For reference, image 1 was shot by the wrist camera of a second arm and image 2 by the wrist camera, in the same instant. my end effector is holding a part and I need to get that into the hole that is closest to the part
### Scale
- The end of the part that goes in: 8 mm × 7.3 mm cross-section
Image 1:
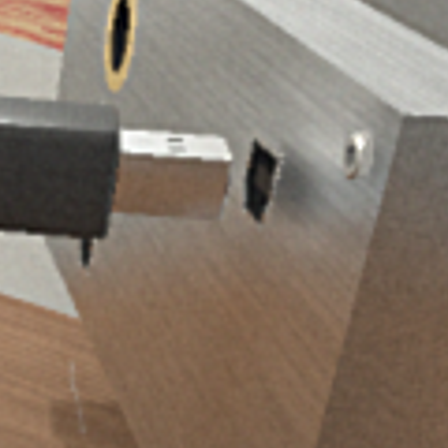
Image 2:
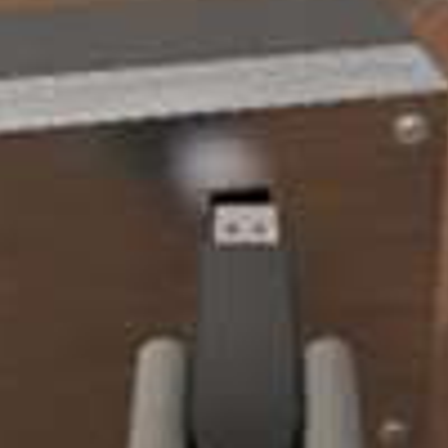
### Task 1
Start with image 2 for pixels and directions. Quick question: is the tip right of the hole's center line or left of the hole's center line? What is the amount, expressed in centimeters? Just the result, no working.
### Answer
0.00 cm
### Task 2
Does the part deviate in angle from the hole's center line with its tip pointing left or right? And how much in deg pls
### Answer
Right, 11°
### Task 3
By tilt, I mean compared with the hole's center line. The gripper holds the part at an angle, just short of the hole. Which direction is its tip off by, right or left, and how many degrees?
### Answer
Right, 11 degrees
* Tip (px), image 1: (224, 181)
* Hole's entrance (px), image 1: (258, 182)
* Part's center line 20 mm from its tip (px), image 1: (40, 166)
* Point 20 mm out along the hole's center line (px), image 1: (78, 173)
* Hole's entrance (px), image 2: (240, 214)
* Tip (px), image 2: (245, 229)
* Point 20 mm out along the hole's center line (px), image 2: (269, 294)
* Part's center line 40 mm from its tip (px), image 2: (245, 427)
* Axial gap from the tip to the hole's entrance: 0.39 cm
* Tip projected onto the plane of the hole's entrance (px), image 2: (240, 214)
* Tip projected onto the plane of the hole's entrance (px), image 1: (258, 182)
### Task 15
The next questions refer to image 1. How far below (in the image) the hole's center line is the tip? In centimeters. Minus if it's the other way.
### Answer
0.01
